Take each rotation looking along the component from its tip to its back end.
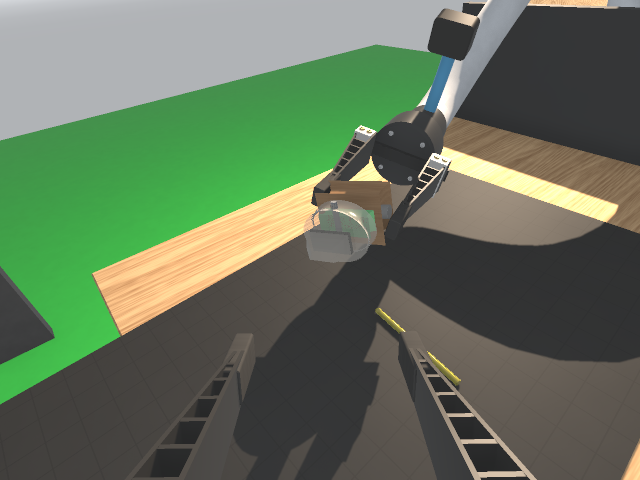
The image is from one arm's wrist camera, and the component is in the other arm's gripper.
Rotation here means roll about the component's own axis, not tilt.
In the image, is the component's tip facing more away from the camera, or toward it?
Toward

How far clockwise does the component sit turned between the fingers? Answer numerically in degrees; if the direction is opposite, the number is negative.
-22.9
